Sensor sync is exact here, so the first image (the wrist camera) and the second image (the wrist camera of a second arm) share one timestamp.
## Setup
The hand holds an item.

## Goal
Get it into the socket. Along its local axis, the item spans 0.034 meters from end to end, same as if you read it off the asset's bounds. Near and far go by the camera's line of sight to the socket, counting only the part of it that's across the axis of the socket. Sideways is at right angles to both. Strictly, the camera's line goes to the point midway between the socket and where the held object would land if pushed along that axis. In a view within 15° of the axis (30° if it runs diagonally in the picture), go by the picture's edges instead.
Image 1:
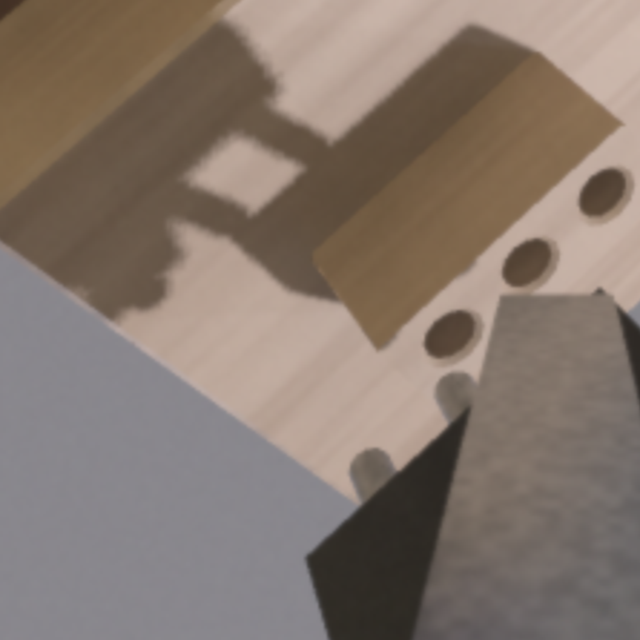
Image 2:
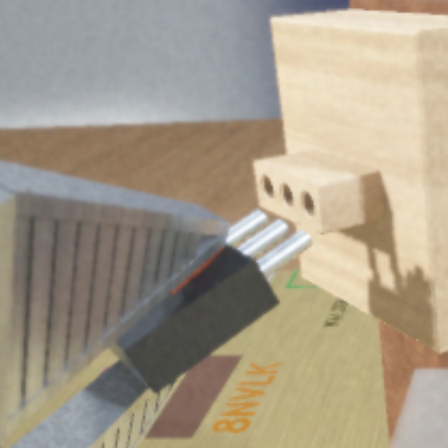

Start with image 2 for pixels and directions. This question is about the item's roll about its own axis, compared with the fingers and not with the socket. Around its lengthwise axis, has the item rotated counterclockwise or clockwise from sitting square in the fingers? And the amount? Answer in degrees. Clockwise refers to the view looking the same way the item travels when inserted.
Counterclockwise, 29 deg

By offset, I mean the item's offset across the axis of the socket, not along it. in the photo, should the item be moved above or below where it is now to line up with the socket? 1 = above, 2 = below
1

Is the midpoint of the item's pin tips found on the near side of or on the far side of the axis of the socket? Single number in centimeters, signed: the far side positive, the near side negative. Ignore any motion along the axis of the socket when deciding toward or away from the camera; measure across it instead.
-0.88

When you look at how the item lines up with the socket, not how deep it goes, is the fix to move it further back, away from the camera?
Yes

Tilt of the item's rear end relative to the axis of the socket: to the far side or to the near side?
Far side

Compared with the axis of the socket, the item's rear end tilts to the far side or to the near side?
Far side
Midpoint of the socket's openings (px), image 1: x=529, y=266
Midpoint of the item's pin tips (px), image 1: x=455, y=391
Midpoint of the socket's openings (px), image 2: x=286, y=196
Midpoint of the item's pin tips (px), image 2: x=284, y=226
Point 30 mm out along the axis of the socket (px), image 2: x=122, y=234
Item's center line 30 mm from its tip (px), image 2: x=132, y=330
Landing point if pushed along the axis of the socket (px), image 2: x=314, y=219
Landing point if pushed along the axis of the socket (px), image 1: x=418, y=343

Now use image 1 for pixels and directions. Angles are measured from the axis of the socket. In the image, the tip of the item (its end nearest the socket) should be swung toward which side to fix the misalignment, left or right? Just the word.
left

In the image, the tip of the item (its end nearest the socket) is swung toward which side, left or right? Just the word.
right
